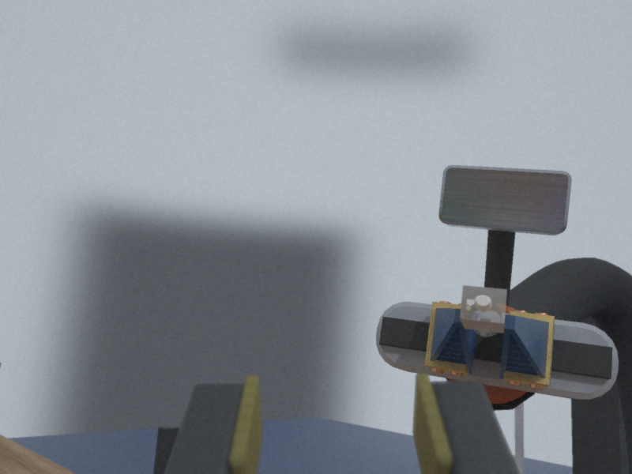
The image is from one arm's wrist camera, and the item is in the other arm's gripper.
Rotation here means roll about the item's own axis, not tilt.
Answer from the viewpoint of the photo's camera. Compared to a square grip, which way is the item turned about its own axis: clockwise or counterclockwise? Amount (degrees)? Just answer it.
counterclockwise, 1°
